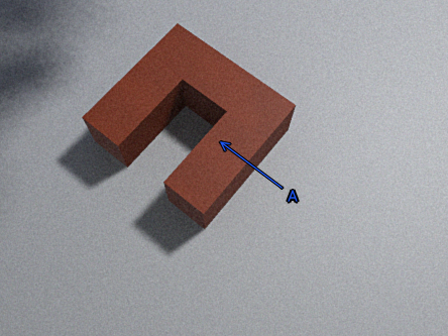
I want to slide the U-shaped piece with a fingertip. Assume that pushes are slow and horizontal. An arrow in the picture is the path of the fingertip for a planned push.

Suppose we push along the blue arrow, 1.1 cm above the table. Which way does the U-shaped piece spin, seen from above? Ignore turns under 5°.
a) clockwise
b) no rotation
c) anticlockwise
b

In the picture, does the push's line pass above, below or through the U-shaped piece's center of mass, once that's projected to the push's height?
Through it

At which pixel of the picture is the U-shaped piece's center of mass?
(195, 118)

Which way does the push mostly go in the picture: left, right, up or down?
left
